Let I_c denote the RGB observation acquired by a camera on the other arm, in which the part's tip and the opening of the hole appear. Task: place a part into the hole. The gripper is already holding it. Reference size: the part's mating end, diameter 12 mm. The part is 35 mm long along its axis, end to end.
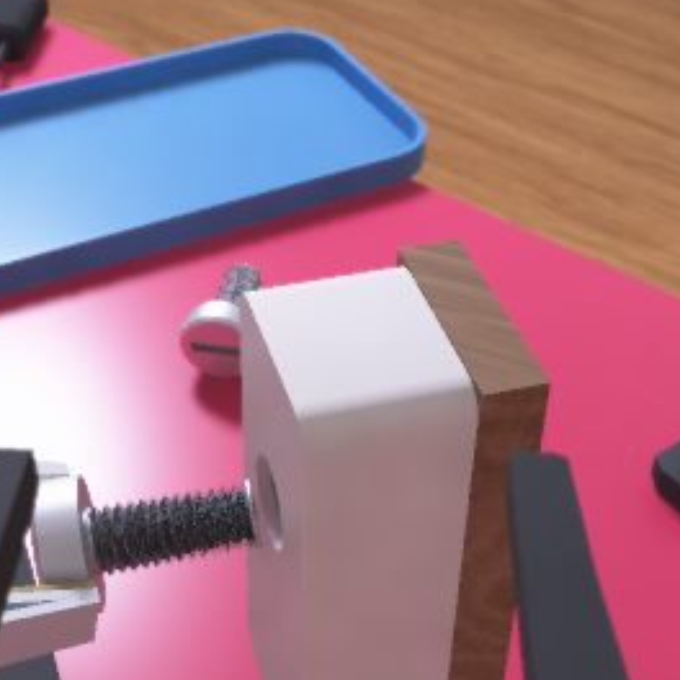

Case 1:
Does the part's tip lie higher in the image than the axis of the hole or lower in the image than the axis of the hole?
Lower
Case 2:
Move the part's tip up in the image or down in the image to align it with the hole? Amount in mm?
Up, 2 mm
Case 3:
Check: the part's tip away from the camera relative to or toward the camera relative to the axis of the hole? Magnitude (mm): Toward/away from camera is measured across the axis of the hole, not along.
Can't tell exactly from this view: somewhere between 4 mm toward and 7 mm away. A closer look or another angle would help.
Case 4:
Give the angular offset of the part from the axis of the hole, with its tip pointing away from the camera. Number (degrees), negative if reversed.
-10.6
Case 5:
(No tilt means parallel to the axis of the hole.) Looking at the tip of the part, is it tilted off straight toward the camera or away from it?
Toward
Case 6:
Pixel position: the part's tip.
(255, 513)
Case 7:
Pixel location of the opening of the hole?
(269, 501)
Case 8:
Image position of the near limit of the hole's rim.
(276, 499)
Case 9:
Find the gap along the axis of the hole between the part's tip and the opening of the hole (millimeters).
3 mm
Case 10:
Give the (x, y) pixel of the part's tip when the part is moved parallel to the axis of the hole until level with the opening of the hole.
(272, 510)
